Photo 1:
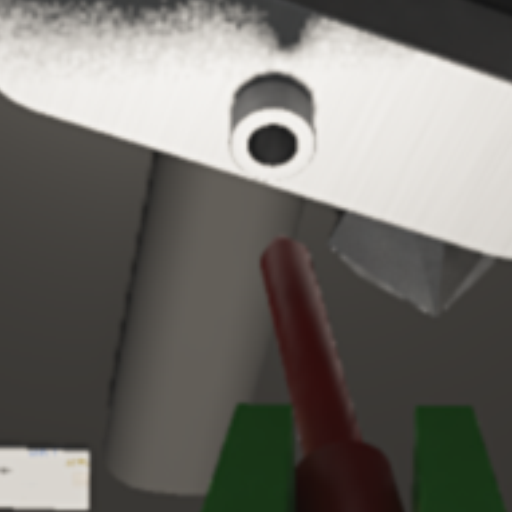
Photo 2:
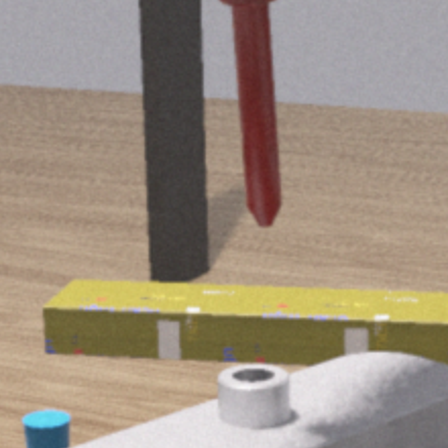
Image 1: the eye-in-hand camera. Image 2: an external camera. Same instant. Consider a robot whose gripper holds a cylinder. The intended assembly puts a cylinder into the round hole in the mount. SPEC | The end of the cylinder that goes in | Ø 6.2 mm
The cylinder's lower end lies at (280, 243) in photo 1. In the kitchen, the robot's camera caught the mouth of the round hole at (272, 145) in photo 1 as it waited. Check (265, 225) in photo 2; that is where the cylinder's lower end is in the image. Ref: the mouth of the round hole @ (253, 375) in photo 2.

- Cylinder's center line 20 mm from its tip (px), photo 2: (257, 112)
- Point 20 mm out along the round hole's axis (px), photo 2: (251, 266)
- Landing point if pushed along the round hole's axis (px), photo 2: (268, 377)
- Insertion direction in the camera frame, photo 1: [-0.05, -0.52, 0.85]
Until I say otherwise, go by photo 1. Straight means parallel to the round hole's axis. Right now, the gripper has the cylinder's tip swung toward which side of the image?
Left
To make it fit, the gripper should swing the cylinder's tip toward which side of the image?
Right
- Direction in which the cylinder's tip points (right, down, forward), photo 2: [0.08, 0.92, 0.38]
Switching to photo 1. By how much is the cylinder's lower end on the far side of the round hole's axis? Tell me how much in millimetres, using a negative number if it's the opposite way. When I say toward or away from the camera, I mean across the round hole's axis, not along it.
-3
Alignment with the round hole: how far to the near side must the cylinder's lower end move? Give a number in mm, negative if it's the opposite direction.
-3
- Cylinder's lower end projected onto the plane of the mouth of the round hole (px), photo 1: (275, 127)
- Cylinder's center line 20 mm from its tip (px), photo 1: (307, 348)
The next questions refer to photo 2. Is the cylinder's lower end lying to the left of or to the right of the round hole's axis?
Right
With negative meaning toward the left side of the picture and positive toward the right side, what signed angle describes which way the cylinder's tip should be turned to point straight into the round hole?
-3°
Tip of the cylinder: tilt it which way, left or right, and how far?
3° to the left
